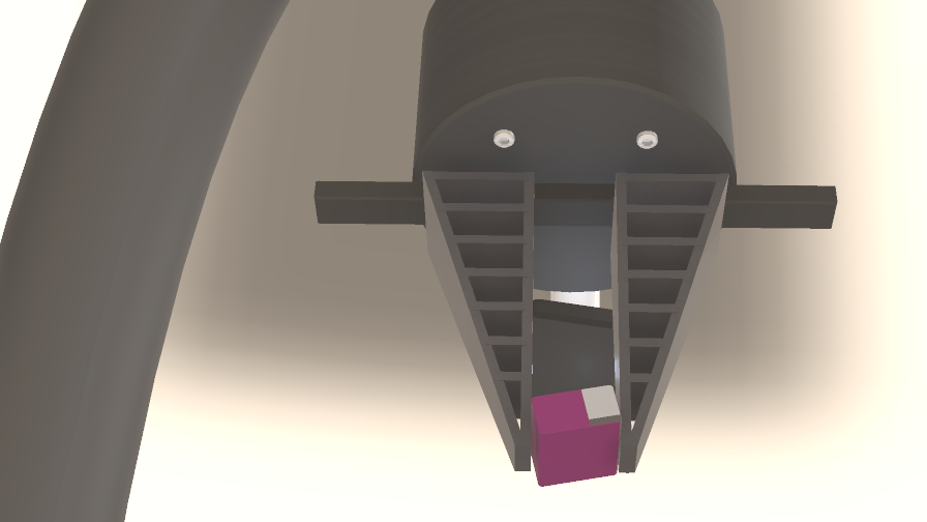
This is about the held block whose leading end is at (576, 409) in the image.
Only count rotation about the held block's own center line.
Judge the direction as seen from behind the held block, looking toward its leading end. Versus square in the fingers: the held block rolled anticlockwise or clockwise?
Clockwise
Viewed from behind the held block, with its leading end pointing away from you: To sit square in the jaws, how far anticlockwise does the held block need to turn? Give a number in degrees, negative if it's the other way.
+12
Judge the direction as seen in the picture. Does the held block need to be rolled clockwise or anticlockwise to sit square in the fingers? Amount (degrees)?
Clockwise, 12°
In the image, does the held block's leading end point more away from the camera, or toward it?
Toward
